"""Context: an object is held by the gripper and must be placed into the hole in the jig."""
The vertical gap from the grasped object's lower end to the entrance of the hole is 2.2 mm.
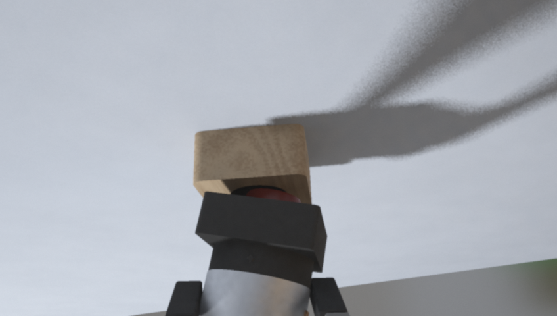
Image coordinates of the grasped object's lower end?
[274, 197]
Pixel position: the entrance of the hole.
[258, 194]
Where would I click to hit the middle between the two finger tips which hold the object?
[256, 288]
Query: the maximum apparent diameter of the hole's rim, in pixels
57
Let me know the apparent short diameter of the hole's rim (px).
19
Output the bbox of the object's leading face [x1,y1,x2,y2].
[248, 188, 300, 205]
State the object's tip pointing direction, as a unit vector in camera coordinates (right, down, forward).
[0.17, -0.92, 0.35]
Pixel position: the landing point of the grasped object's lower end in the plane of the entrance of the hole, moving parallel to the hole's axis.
[274, 191]
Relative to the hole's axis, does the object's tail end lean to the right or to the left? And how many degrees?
12° left
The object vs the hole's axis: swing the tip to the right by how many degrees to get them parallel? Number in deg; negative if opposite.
-12
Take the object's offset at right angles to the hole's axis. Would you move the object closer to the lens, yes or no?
No
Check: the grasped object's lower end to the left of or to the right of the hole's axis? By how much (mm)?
5.9 mm right
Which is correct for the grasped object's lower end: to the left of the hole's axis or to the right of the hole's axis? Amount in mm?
5.9 mm right
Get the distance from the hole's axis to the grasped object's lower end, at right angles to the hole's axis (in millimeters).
6.6
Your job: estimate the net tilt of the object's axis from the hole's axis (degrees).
12
